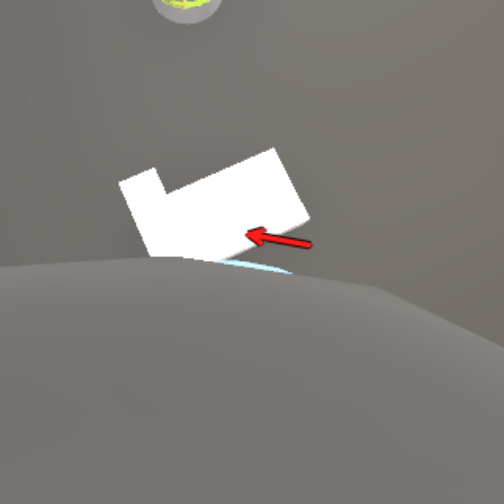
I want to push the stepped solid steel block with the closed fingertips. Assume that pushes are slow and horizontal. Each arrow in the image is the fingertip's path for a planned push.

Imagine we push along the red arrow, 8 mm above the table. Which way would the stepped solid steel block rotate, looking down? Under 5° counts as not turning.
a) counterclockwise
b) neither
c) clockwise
a
